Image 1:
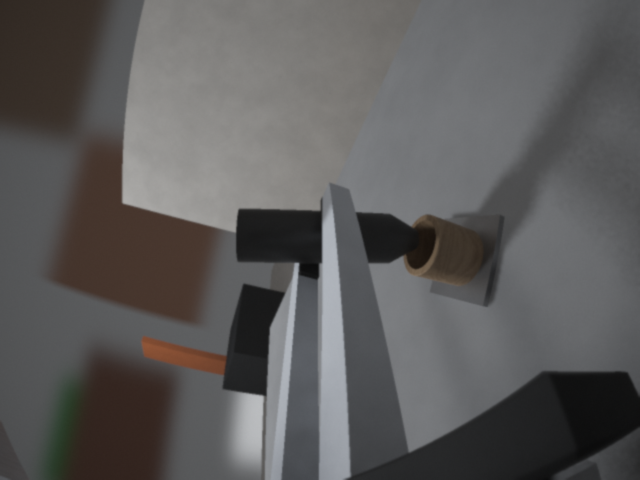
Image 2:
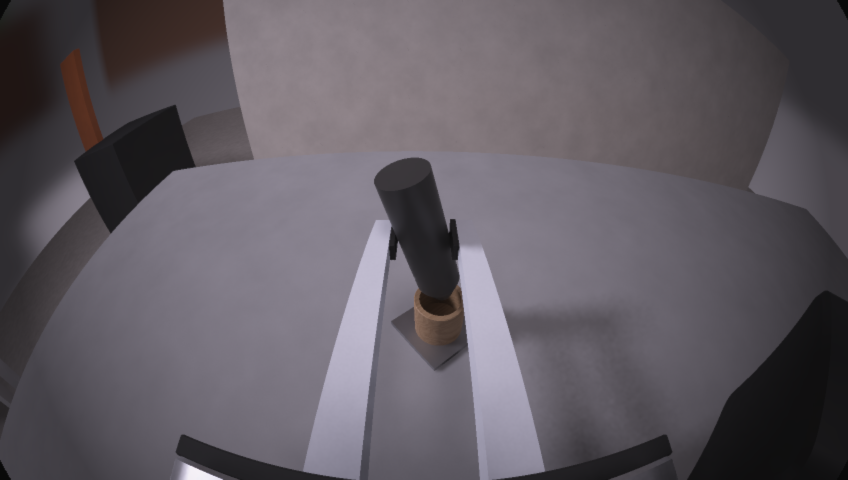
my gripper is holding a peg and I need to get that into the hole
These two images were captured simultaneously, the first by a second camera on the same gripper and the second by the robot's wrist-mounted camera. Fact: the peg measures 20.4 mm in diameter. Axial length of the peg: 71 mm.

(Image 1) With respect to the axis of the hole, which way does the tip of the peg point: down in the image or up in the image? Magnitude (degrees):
Up, 14°
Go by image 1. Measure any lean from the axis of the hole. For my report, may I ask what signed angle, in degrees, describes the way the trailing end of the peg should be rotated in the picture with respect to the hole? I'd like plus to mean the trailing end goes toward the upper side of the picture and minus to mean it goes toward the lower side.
+14°
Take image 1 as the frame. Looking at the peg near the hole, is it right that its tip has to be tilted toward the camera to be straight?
No
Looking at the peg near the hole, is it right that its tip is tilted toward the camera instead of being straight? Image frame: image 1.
Yes
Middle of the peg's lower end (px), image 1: (414, 239)
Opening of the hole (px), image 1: (420, 244)
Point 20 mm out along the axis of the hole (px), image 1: (379, 232)
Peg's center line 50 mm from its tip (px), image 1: (294, 236)
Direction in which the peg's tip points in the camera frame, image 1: [0.99, 0.02, 0.16]
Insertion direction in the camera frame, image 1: [0.93, 0.24, 0.26]
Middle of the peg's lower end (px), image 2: (443, 293)
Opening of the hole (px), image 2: (440, 298)
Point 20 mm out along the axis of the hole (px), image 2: (441, 272)
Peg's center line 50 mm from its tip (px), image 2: (417, 219)
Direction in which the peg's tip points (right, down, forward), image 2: [0.24, 0.70, 0.68]
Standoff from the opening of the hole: 4 mm
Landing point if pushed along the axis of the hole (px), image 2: (442, 297)
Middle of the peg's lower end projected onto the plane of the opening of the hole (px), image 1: (421, 241)
